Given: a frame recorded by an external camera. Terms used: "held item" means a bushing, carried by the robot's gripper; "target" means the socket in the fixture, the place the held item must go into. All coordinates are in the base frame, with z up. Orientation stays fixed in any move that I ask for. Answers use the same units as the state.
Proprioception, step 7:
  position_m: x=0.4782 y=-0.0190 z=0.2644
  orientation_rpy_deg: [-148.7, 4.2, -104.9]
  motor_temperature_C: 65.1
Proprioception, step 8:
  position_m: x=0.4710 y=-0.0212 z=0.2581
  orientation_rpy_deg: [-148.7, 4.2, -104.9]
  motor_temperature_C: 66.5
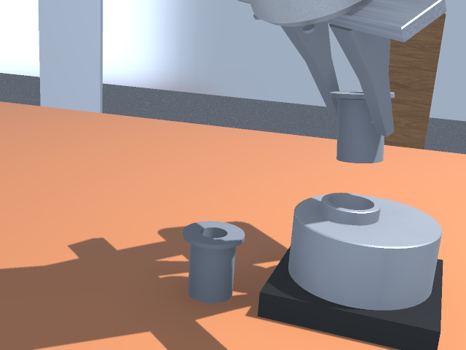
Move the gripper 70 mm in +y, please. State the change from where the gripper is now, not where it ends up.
x=0.0000 y=0.0700 z=0.0000
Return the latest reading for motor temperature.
66.5 C
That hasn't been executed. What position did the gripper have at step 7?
x=0.4782 y=-0.0190 z=0.2644
